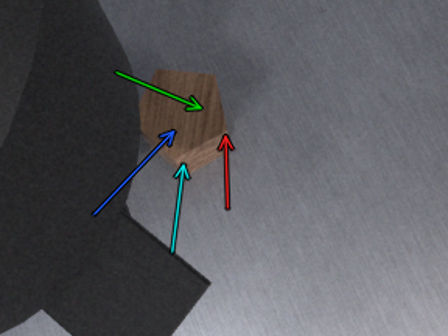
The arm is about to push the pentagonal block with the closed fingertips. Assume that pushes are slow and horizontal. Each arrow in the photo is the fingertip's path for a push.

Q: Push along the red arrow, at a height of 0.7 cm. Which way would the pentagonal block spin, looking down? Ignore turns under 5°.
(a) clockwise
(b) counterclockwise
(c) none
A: b
